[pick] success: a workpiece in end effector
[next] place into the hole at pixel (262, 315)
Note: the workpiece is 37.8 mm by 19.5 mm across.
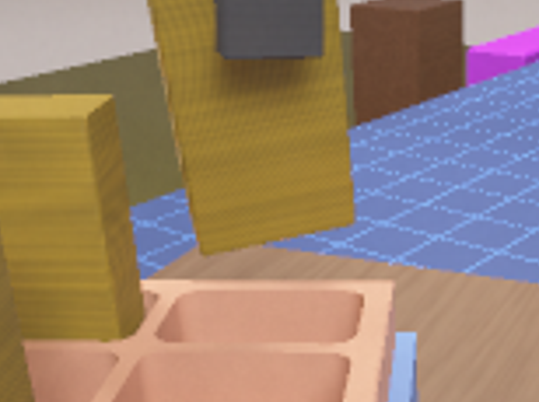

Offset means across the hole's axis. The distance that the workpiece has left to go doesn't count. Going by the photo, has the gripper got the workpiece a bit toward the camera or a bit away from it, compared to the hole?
A bit away from the camera, 22.7 mm.
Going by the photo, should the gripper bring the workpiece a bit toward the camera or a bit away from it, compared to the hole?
A bit toward the camera, 22.7 mm.
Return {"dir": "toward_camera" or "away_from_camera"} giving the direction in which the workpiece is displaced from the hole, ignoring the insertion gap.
{"dir": "away_from_camera"}
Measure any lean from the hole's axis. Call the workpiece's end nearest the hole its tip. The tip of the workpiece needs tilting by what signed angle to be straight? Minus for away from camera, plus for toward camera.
+12.4°
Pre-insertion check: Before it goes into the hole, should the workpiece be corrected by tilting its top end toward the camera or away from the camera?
Its top end should be tilted 12.4° away from the camera.
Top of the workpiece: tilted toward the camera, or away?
Toward
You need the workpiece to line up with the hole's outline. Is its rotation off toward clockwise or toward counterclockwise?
It's off toward counterclockwise.
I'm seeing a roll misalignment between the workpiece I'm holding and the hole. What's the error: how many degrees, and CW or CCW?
20.8° CCW
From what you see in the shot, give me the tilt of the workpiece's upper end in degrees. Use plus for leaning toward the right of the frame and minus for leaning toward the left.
-2.9°
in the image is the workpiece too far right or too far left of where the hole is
too far right
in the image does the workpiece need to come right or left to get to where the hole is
left
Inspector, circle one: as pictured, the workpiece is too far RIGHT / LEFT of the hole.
Right
